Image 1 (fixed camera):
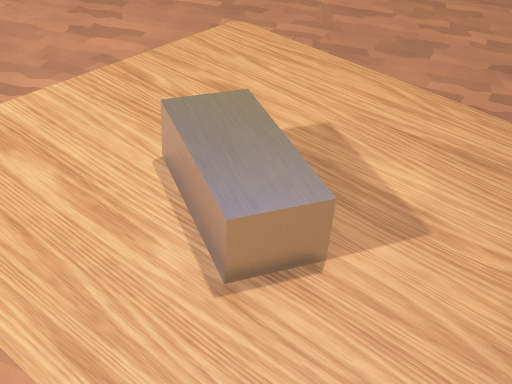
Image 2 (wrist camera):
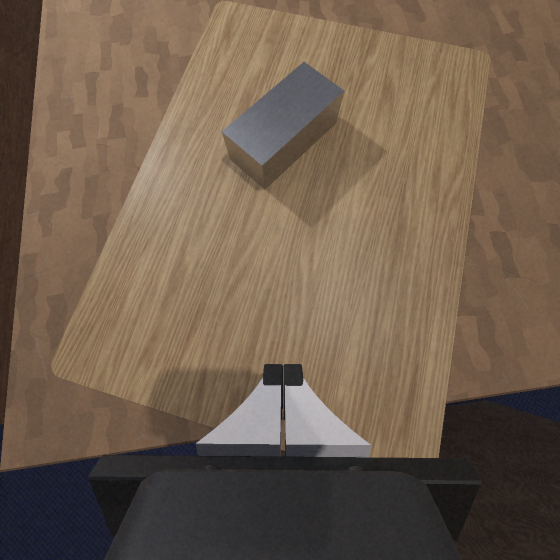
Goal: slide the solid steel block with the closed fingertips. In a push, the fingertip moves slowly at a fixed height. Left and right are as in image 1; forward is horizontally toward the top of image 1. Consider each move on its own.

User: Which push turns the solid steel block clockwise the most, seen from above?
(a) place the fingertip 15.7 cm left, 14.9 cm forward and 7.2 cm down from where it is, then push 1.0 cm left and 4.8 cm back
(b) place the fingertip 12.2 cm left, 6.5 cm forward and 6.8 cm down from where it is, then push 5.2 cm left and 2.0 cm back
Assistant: (b)

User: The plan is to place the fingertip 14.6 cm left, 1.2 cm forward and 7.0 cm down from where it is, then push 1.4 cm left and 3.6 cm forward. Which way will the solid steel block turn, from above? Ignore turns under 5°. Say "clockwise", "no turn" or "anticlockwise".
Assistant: no turn

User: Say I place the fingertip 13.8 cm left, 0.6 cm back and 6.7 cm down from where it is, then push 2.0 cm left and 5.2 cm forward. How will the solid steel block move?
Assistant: It slides along with almost no turn.

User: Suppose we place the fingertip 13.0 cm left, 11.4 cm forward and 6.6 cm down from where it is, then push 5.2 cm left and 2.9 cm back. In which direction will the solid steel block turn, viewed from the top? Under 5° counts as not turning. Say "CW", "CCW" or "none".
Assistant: CCW

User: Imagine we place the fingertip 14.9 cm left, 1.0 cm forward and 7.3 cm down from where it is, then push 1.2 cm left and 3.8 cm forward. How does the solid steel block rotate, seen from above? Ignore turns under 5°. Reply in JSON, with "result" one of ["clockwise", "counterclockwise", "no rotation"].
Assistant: {"result": "no rotation"}

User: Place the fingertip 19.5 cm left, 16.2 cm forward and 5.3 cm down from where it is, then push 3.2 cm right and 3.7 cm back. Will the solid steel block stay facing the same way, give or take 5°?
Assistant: No.

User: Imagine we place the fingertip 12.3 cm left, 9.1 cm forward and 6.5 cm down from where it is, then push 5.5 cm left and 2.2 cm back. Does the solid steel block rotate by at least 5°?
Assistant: Yes

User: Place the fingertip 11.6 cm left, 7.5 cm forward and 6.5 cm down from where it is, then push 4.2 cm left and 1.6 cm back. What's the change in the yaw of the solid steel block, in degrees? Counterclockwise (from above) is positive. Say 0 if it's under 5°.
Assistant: -22
